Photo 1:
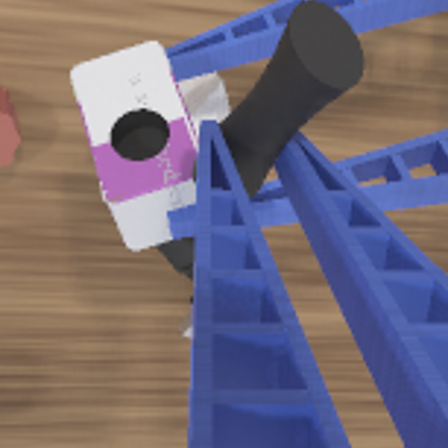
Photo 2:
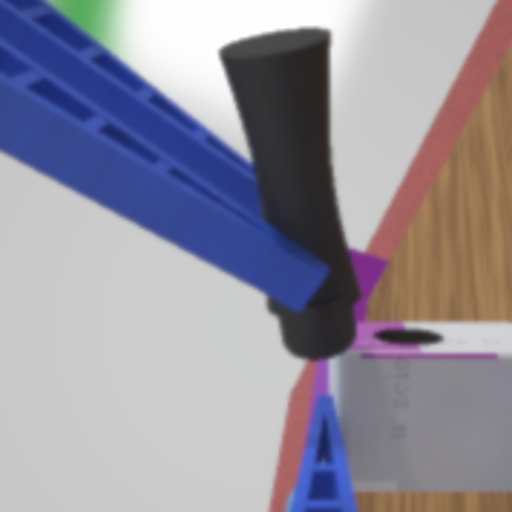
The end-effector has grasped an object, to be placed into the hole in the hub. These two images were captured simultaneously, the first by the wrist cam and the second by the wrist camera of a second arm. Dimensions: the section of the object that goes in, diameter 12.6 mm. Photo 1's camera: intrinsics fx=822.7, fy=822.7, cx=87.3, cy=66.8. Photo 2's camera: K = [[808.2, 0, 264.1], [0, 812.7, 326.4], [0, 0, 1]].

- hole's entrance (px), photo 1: (139, 134)
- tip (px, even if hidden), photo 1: (221, 176)
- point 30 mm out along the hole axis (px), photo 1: (112, 52)
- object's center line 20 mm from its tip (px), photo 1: (257, 131)
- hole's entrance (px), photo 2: (408, 336)
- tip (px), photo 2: (319, 338)
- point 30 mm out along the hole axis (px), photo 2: (415, 168)
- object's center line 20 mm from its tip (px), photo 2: (303, 233)
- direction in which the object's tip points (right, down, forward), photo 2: [0.16, 0.81, 0.57]
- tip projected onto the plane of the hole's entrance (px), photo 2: (319, 356)
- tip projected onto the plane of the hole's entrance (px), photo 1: (223, 183)
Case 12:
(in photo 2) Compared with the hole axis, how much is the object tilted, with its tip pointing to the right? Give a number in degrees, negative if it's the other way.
6.7
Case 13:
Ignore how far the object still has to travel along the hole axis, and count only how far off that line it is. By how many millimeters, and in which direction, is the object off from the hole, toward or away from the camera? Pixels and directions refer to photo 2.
15 mm toward the camera
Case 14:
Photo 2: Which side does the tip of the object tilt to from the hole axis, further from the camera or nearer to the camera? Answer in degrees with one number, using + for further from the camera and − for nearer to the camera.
22.0
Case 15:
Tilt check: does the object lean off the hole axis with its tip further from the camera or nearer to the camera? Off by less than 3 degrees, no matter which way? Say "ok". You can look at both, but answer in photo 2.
further
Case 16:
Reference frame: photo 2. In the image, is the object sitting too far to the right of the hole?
No
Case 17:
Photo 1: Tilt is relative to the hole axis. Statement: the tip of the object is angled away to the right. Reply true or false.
false
